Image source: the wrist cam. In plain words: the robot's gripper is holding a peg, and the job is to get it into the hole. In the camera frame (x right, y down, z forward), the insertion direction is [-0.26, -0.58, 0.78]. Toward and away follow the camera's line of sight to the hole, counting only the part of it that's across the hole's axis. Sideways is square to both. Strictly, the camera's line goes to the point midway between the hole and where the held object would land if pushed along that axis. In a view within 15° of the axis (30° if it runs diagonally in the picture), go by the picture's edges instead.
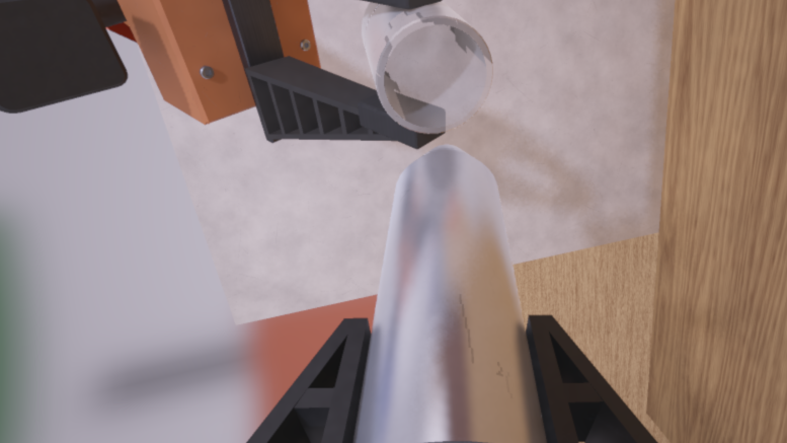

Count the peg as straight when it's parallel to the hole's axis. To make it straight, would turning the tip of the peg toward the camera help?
Yes

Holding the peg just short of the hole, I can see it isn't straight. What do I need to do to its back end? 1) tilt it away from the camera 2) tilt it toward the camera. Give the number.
1

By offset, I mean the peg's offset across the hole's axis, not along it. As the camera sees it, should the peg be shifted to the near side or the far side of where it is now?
the near side

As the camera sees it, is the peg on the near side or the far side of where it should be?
the far side

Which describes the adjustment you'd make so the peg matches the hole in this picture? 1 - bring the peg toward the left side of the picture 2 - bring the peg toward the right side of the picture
2

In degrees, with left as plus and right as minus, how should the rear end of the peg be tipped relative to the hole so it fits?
-12.3°

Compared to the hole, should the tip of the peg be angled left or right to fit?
Left.

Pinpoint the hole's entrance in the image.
(436, 80)

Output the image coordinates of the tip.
(446, 163)

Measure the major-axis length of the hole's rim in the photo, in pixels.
106

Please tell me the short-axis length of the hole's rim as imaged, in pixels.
99

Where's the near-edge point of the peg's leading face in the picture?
(437, 146)

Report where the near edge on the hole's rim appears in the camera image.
(412, 31)

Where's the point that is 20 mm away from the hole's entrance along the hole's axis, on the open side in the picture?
(457, 113)

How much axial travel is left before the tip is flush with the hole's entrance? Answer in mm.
14.2 mm

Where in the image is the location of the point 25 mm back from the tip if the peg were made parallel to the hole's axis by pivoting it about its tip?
(476, 228)

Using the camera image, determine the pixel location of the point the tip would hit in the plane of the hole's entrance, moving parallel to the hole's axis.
(434, 136)
